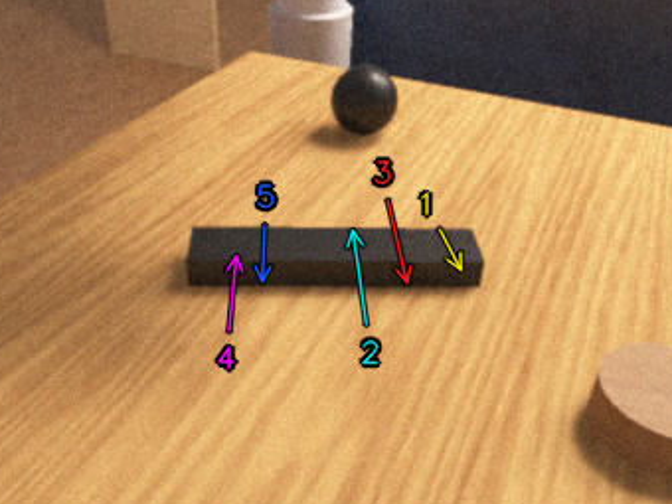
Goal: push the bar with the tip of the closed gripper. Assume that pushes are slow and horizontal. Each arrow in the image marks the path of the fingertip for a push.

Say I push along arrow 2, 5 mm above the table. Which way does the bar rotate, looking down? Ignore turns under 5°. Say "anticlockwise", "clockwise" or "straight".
anticlockwise
